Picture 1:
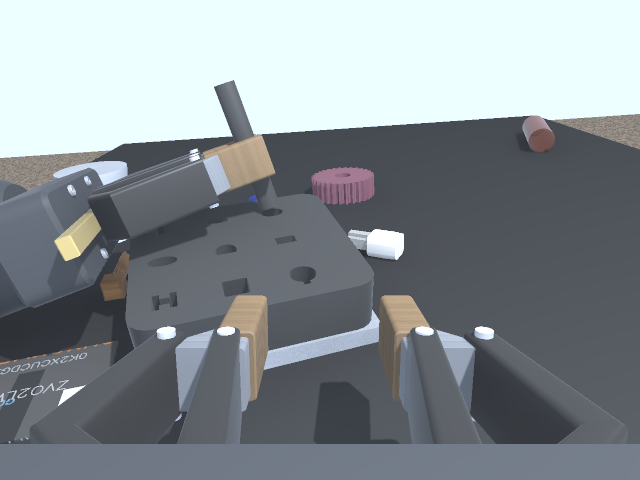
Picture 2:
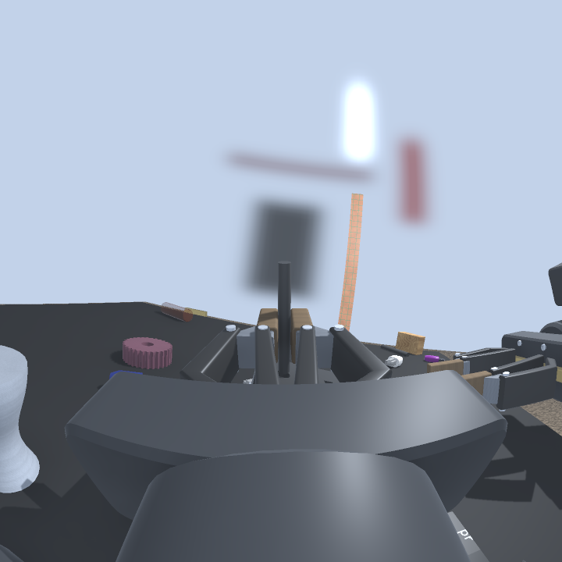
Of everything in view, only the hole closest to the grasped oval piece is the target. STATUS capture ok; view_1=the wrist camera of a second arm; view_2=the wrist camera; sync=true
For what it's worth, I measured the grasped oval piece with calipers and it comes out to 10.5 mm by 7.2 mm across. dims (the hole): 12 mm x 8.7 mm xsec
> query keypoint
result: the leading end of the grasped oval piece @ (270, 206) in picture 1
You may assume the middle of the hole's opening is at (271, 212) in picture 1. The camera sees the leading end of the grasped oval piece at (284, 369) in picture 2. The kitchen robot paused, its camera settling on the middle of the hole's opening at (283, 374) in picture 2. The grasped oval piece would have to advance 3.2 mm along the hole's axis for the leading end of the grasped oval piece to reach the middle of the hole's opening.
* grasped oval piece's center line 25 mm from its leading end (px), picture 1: (253, 162)
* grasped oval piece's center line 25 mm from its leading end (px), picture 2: (284, 333)
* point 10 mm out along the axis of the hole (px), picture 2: (287, 359)
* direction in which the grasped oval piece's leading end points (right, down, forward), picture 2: [0.00, 0.98, 0.21]
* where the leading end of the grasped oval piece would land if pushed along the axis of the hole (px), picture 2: (282, 374)
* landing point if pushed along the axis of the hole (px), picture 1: (270, 212)
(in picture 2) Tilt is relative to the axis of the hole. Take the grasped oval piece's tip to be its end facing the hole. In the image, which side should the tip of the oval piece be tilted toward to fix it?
Left
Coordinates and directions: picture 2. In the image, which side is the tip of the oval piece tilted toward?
Right
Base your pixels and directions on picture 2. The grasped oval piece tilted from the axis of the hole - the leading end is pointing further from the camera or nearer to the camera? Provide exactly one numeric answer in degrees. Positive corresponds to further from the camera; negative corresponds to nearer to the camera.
15
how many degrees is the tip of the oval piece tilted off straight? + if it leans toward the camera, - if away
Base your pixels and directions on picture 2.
-15°
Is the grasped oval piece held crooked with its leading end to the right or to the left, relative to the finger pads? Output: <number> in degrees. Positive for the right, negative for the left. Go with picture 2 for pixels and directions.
0
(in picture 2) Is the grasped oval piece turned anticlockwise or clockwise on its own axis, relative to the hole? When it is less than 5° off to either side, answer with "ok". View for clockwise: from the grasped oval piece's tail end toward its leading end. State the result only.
ok
